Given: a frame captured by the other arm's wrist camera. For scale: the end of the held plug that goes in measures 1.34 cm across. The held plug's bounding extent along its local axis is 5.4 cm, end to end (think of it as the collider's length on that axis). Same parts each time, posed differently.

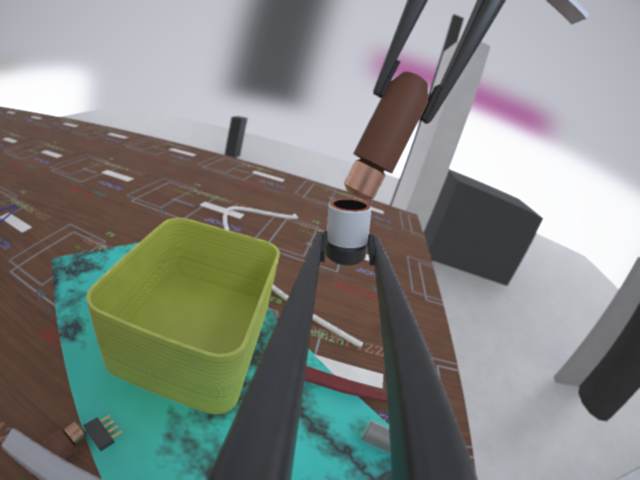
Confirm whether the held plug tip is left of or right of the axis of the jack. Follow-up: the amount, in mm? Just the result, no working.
2.3 mm right
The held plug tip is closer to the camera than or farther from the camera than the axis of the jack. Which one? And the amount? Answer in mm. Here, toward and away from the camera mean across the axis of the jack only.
0.7 mm closer
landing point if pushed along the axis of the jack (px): (355, 205)

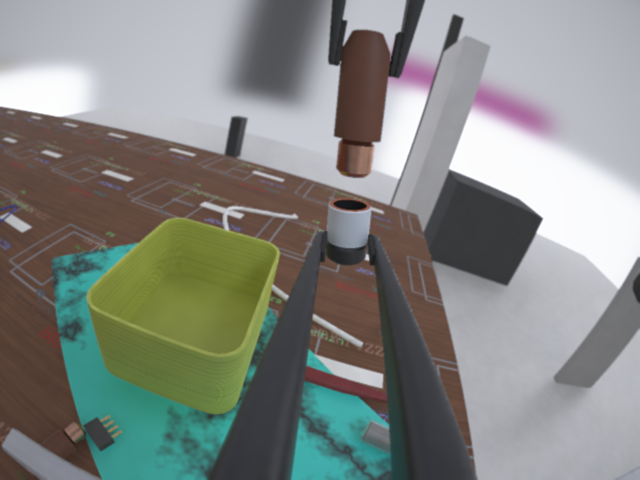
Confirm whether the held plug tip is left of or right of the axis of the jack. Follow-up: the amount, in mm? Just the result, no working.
0.3 mm right
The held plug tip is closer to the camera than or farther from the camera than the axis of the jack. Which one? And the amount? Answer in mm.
3.6 mm closer
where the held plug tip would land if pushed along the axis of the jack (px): (350, 207)
